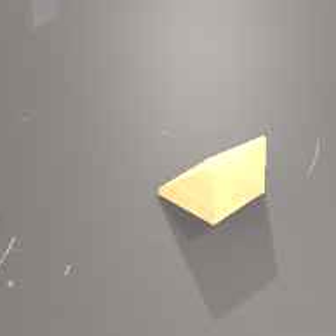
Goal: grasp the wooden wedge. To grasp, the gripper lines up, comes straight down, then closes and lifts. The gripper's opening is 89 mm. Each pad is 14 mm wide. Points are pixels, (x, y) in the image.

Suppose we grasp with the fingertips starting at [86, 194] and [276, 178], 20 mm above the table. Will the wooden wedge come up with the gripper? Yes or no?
No
